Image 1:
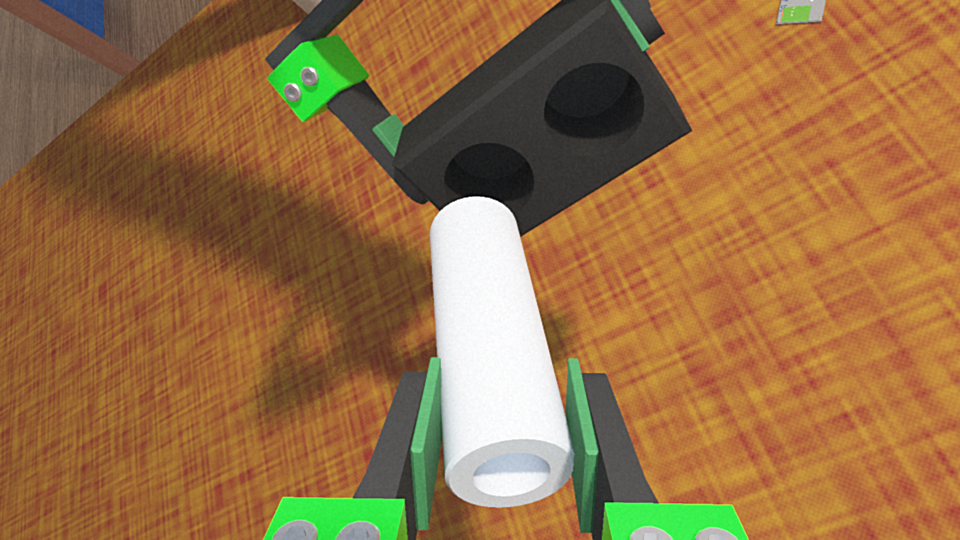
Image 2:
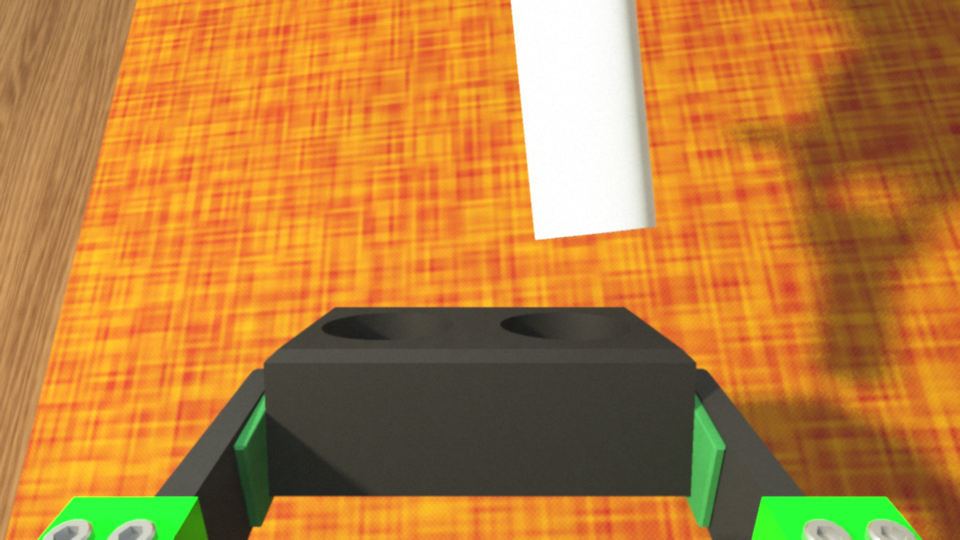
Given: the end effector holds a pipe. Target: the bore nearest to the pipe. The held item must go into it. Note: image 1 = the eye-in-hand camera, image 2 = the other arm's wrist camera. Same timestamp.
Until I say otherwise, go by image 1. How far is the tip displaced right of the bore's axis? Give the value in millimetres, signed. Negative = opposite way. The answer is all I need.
-3.7
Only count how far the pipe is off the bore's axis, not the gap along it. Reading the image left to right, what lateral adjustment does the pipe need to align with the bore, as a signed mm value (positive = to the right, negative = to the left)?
+3.7 mm
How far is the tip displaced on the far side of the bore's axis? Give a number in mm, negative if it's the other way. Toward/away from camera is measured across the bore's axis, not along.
5.1
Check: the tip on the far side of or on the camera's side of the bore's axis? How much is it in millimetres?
far side, 5.1 mm
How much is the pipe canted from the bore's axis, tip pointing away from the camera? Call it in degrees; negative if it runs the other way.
0
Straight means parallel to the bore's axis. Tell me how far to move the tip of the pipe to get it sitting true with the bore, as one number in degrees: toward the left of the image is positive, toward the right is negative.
-8°
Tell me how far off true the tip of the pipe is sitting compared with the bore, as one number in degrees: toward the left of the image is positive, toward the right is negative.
8°
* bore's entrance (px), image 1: (488, 183)
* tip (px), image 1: (473, 234)
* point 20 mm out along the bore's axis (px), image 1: (487, 221)
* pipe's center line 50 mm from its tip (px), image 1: (494, 366)
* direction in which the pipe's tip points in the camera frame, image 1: [-0.10, -0.64, 0.76]
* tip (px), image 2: (594, 233)
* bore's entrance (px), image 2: (565, 324)
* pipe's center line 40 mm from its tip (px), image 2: (576, 44)
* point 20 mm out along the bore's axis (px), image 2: (566, 231)
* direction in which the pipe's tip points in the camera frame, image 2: [0.10, 0.99, 0.03]
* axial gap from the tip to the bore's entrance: 19.5 mm
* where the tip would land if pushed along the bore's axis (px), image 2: (592, 323)
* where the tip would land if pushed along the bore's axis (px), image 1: (476, 196)
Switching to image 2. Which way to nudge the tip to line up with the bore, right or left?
left
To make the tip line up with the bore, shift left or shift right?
left
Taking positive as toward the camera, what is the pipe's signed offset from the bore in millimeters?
-2.3 mm
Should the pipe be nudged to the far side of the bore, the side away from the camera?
No
